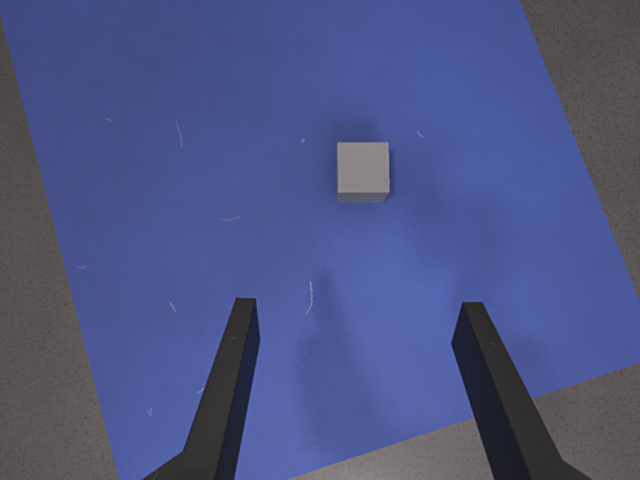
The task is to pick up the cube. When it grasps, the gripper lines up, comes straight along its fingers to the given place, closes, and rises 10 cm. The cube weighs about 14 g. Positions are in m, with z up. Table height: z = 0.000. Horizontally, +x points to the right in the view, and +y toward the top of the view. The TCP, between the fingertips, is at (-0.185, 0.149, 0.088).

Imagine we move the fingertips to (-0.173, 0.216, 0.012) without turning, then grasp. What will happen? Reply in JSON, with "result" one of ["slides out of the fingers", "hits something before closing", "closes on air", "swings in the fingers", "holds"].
{"result": "holds"}
